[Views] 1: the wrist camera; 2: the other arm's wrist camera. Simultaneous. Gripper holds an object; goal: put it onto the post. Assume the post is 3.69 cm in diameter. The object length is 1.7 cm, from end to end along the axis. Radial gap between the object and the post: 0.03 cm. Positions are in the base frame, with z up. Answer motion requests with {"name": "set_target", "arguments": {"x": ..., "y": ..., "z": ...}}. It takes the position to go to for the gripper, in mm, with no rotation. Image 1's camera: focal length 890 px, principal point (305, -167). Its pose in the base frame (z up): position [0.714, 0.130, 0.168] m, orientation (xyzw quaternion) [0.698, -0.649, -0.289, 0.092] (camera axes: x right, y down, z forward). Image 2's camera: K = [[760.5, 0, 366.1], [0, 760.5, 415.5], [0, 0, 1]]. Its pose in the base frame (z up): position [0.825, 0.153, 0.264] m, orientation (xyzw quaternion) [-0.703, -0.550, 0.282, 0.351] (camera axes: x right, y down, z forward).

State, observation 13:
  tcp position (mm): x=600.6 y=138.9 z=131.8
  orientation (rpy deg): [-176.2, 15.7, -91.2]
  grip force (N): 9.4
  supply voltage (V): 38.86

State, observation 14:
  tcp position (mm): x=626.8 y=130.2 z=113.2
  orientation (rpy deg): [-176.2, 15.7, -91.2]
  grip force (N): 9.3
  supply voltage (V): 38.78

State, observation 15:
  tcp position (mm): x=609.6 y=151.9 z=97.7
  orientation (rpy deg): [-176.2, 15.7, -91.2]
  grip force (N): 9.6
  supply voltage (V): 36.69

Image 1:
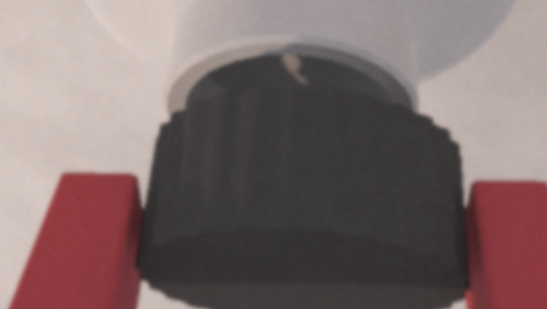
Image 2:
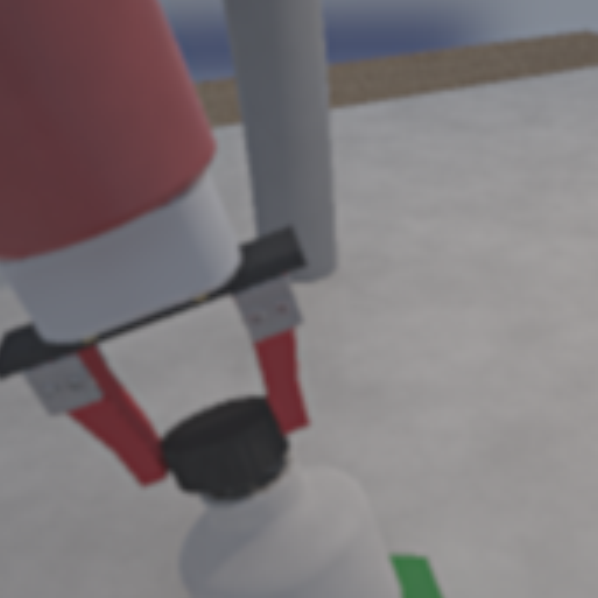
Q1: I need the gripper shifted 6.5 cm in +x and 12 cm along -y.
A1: {"name": "set_target", "arguments": {"x": 674.6, "y": 31.9, "z": 97.7}}
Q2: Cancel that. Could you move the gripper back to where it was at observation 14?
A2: {"name": "set_target", "arguments": {"x": 626.8, "y": 130.2, "z": 113.2}}
